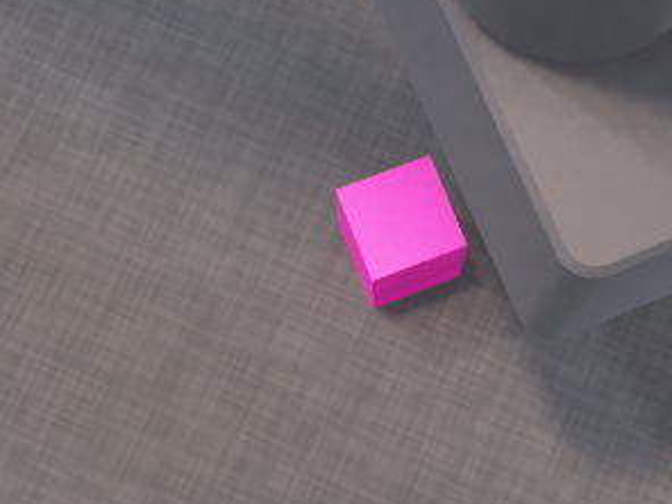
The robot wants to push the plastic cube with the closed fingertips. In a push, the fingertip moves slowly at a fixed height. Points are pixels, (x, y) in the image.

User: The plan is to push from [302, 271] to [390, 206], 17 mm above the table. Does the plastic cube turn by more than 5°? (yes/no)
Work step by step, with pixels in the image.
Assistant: In the image, it goes mostly right.
The center of mass is at [400, 235].
The push's line passes above the center of mass.
Pushing right, above the center of mass, turns it clockwise.
Answer: yes
